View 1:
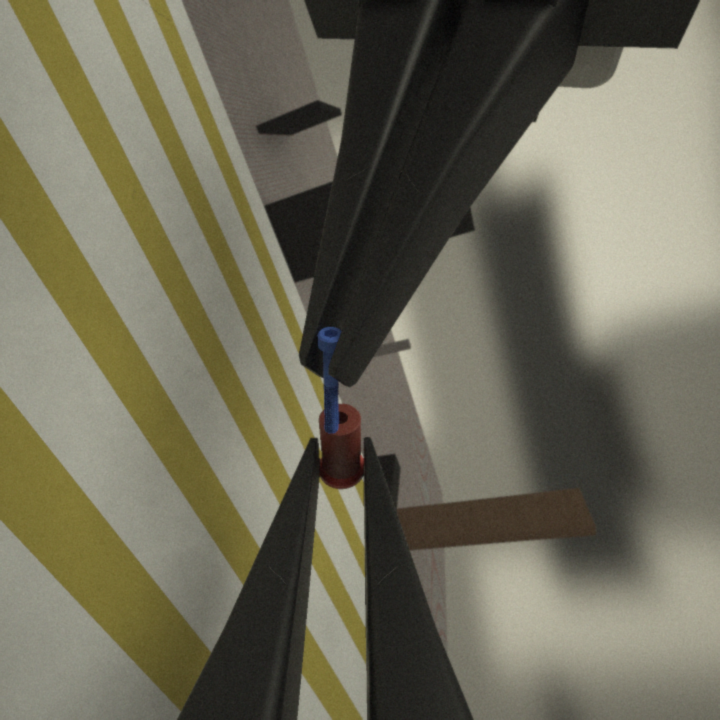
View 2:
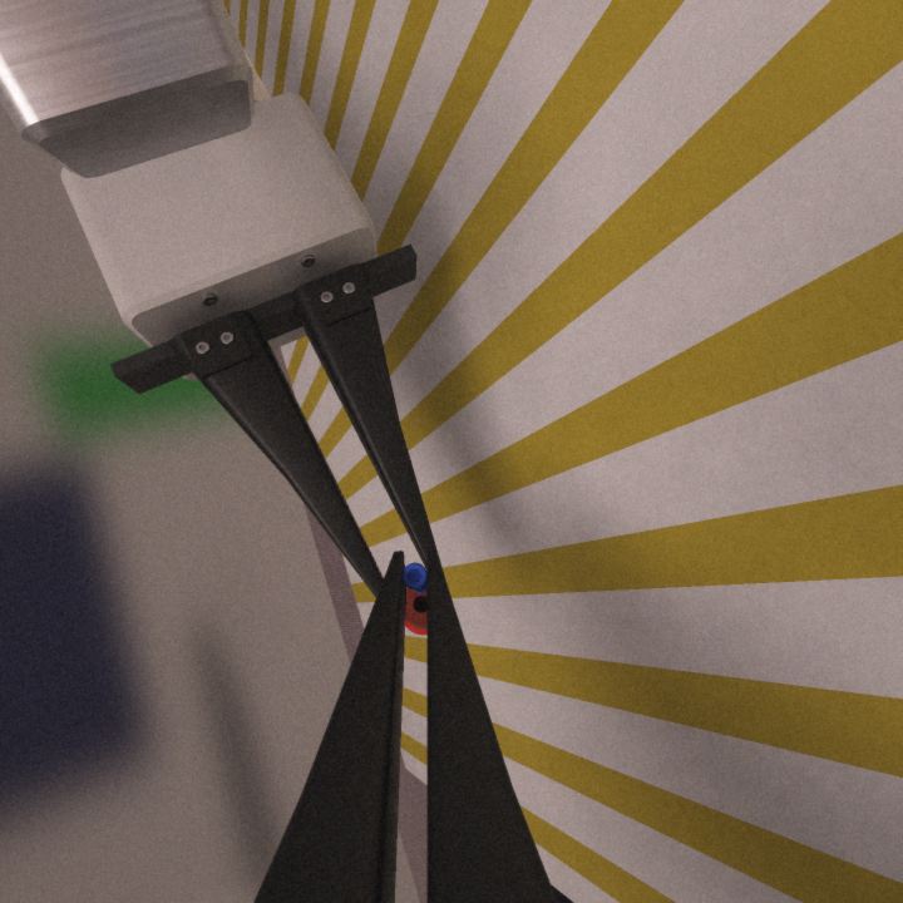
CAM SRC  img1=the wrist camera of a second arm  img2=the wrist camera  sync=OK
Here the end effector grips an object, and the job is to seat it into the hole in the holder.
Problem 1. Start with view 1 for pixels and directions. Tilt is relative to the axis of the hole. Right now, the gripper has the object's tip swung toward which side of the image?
Left
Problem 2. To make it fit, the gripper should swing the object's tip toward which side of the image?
Right
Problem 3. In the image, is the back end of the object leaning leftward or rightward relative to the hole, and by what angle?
Rightward, 2.1°
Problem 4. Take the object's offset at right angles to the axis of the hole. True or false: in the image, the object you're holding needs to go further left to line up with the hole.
False
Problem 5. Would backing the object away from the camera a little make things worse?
No
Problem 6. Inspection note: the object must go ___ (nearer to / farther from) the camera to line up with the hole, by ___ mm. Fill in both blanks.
Farther from, 4.2 mm
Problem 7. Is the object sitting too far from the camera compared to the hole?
No
